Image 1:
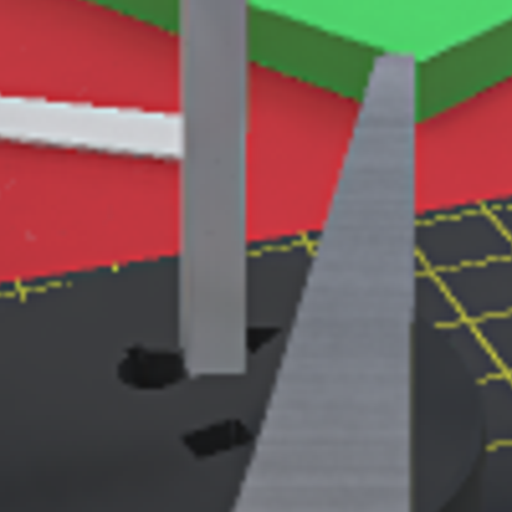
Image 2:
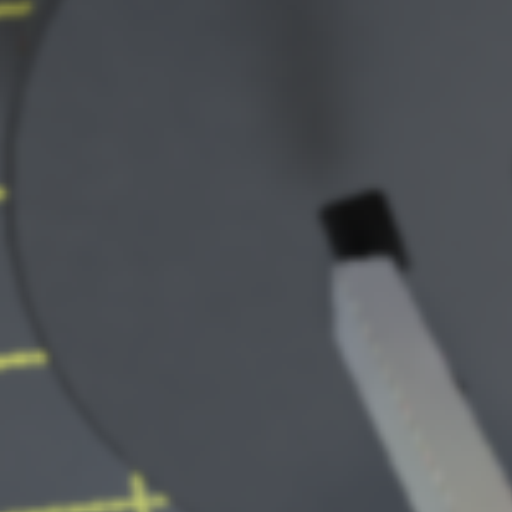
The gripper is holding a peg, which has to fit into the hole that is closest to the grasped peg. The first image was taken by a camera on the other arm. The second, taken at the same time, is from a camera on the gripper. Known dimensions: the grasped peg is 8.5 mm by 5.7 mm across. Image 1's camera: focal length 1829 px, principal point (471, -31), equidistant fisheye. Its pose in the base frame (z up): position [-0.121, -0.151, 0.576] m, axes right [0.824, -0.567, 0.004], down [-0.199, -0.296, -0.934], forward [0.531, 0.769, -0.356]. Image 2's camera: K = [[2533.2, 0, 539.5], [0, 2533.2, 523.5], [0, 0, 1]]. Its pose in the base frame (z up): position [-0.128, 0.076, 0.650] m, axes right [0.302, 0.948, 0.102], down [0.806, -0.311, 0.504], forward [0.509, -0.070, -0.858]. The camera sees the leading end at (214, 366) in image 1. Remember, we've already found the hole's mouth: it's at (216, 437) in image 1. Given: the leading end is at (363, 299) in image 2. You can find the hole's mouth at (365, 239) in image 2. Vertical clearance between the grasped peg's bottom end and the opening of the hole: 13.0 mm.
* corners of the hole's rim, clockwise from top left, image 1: (177, 436), (234, 416), (256, 439), (198, 459)
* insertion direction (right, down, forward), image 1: [0.00, 0.93, 0.36]
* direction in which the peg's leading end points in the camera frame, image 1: [-0.03, 0.99, 0.15]
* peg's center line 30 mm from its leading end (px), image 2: (447, 471)
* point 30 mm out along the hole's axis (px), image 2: (379, 376)
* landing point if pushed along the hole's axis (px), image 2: (357, 243)
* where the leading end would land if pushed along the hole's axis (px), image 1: (220, 440)
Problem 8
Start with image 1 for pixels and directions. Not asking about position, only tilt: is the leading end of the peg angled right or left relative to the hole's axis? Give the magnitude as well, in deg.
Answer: left, 3.7°
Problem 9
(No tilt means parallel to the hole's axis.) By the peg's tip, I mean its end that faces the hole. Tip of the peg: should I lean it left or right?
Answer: Right.
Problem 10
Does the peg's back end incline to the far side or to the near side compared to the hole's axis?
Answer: far side
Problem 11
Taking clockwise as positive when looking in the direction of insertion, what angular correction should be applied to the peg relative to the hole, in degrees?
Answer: -18.1°
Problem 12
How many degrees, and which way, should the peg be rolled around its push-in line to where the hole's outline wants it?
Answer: 18.1° counterclockwise.
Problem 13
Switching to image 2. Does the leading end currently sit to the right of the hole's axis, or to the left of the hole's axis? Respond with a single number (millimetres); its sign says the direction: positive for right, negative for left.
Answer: -0.8
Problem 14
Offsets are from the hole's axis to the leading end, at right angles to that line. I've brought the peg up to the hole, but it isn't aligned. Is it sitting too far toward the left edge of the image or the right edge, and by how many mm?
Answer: The left edge, 0.8 mm
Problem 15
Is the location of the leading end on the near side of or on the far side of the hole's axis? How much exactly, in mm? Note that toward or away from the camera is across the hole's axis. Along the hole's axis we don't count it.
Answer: far side, 0.3 mm
